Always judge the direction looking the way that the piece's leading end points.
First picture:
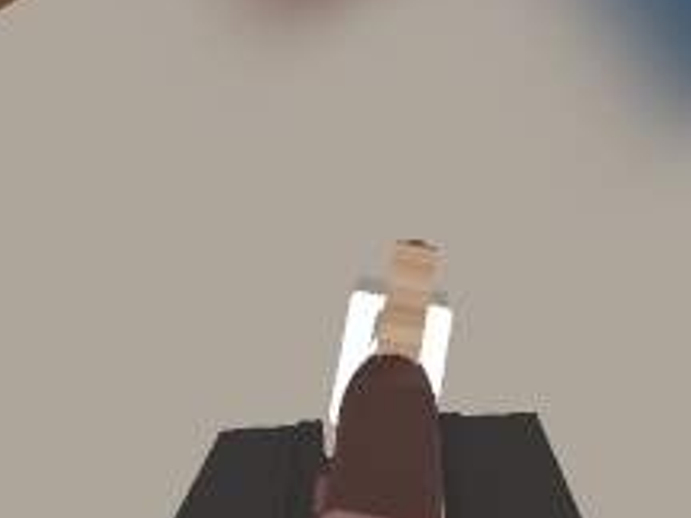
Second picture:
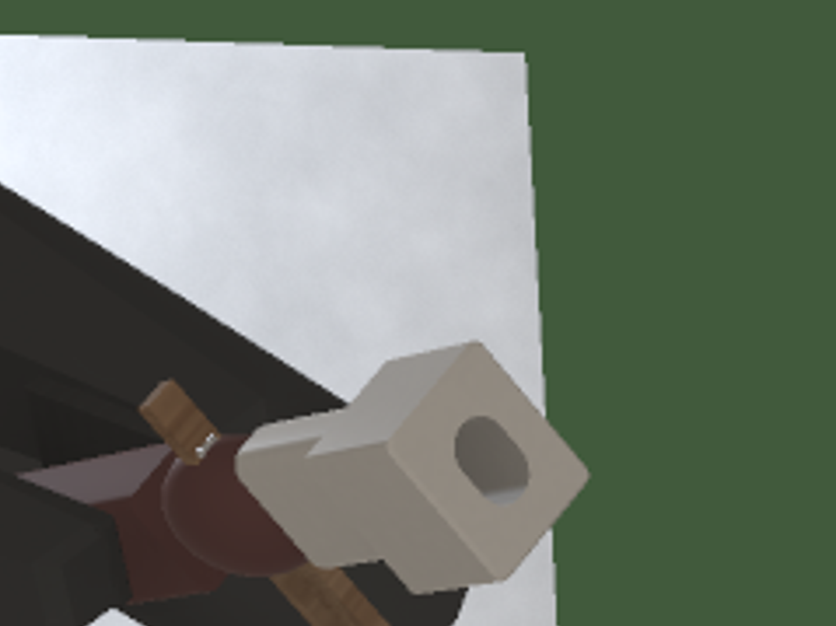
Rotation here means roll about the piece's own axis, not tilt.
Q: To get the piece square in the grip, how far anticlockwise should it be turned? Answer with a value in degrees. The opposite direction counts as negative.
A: 13

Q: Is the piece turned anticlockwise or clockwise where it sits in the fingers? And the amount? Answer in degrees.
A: 13° clockwise
